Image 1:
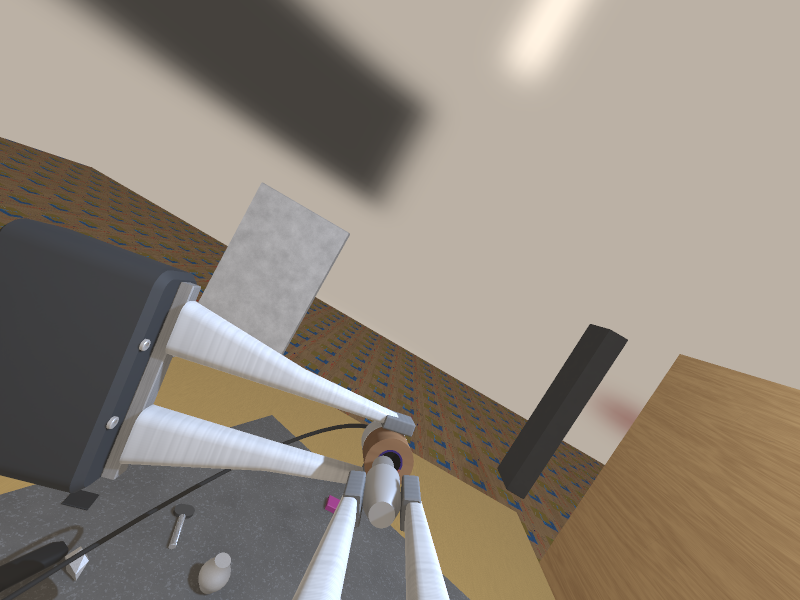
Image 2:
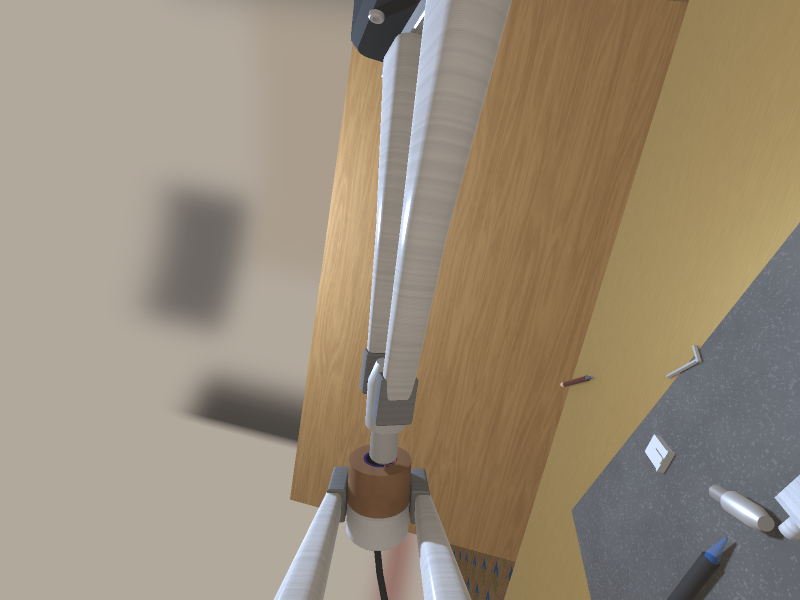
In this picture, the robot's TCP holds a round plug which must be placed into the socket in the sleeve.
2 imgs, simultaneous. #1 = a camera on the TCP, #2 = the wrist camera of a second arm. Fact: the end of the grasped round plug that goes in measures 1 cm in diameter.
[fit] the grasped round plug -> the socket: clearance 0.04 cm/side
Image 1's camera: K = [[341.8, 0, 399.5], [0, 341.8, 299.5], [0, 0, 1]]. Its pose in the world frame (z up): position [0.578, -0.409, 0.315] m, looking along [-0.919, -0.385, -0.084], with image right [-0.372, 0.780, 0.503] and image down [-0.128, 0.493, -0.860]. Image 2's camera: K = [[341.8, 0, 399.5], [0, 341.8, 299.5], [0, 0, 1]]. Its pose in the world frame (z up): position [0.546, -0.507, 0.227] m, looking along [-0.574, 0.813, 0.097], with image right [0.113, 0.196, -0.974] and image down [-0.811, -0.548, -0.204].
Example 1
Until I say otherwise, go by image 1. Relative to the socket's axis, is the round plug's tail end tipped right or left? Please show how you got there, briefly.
Tip at (382, 465)
30 mm back along its center line: (382, 503)
If it were straight, that would be at (392, 504)
The difference has a component of 9.5 px left
At about 2.73 px/mm, that's 9.5 / 2.73 = 3.5 mm
Its tail end leans asin(3.5 / 30) = 7° that way, so its tip points right
Final answer: left
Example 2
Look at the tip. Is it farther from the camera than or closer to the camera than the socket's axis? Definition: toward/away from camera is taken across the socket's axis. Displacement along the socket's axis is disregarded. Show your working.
Image 1: tip at (382, 465), socket at (389, 463)
Image 2: tip at (383, 458), socket at (380, 458)
Let g be the gap along the axis, d the offset away from image 1's camera, and s the offset to the right in image 1
s ≈ -3.0 mm
In image 1 it looks -0.2 mm out along the axis: 0.46 g + 0.89 d + 0.02 s = -0.2
In image 2 it looks -0.1 mm out along the axis: 0.88 g + 0.27 d + 0.38 s = -0.1
Solving: g = 1.5 mm, d = -0.9 mm
Final answer: closer
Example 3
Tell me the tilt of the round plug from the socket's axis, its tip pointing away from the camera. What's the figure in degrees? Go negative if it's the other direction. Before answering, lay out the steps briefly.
If it were straight, the round plug would be seen about 27° from end-on
It's seen about 25° from end-on
Its tail end leans 27 - 25 = 2° closer to the camera, so its tip points farther from the camera
Final answer: 2
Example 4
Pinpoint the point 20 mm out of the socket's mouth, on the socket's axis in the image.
(395, 487)
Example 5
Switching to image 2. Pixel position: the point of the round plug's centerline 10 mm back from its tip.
(384, 433)
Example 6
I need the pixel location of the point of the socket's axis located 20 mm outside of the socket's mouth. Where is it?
(382, 405)
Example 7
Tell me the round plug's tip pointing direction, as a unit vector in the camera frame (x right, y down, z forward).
[-0.07, 0.98, 0.18]
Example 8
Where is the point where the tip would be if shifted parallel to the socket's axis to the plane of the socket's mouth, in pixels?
(382, 462)
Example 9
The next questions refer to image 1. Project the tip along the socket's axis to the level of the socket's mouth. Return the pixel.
(382, 463)
